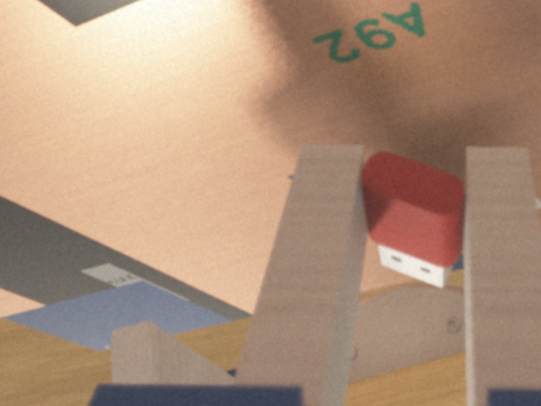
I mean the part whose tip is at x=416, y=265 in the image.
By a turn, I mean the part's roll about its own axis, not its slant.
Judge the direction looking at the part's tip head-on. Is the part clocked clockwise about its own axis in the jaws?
No

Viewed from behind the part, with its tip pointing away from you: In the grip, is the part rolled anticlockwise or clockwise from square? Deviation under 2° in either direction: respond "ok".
Clockwise

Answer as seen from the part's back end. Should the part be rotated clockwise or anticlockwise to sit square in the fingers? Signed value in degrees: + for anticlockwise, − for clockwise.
21
